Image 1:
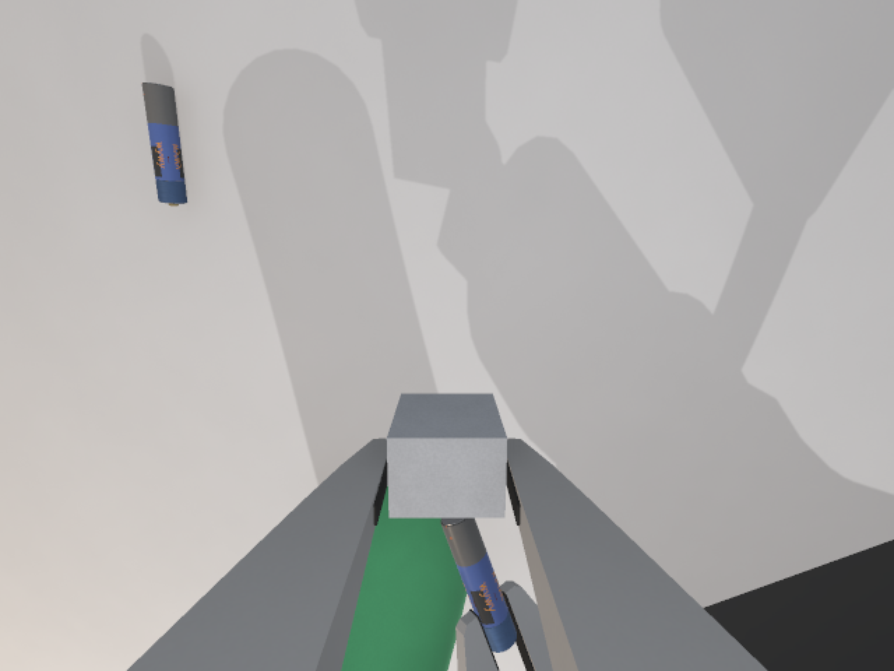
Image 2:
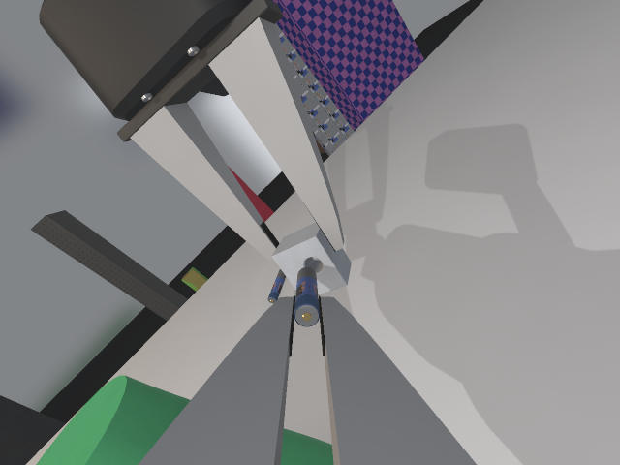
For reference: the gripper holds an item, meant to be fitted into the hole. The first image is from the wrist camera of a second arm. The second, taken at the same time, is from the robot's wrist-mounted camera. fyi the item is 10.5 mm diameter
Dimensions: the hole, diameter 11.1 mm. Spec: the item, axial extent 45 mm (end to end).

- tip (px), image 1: (455, 515)
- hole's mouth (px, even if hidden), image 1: (460, 486)
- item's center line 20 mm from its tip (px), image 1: (476, 572)
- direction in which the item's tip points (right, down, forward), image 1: [-0.34, -0.94, -0.07]
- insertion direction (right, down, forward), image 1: [0.00, -0.98, -0.19]
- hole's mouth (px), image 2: (313, 265)
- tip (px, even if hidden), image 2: (306, 275)
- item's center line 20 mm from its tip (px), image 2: (306, 291)
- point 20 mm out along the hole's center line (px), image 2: (305, 287)
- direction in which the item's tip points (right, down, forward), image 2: [-0.01, -0.22, 0.98]
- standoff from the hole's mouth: 9.5 mm
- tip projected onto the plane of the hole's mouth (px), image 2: (310, 266)
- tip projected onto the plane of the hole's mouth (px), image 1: (455, 487)

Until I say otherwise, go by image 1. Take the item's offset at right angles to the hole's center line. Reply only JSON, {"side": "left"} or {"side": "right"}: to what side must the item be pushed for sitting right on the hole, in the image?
{"side": "right"}

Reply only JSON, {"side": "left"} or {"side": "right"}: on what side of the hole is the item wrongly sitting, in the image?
{"side": "left"}

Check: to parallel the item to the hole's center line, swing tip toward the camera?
yes

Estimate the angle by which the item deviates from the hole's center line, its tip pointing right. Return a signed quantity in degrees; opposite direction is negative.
-20

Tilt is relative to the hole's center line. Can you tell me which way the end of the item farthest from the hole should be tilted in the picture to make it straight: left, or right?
Left

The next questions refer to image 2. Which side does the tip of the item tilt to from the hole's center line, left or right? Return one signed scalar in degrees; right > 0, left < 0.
-8
